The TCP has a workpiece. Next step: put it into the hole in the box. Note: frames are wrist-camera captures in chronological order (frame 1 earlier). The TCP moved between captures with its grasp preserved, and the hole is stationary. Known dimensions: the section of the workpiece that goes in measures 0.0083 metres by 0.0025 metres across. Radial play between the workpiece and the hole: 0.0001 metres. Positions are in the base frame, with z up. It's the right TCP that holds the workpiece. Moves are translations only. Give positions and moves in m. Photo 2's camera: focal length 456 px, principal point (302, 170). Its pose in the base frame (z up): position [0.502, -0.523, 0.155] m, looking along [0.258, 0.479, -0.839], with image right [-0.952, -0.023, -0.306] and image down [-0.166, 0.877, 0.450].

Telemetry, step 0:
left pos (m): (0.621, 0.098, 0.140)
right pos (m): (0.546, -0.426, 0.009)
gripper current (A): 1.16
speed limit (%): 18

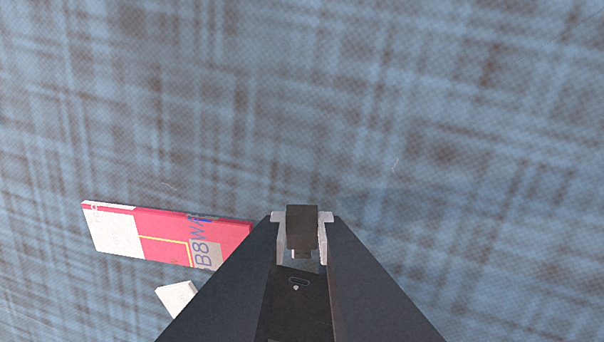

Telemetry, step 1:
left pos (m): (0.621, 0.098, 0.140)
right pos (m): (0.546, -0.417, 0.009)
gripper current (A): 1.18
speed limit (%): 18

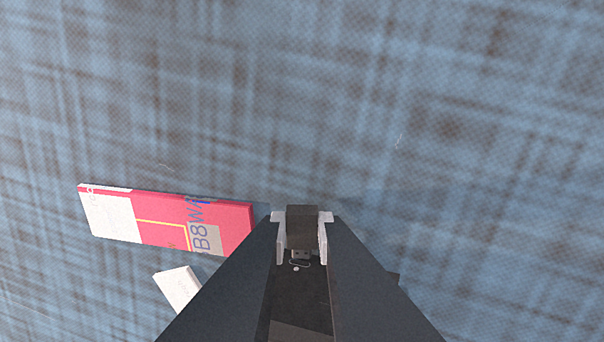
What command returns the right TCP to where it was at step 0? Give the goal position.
(0.546, -0.426, 0.009)
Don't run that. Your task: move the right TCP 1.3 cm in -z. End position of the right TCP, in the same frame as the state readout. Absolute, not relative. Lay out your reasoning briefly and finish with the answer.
Now at (0.546, -0.417, 0.009)
Move by (0.000, 0.000, -0.013)
x: 0.546 + 0.000 = 0.546
y: -0.417 + 0.000 = -0.417
z: 0.009 - 0.013 = -0.004
=> (0.546, -0.417, -0.004)
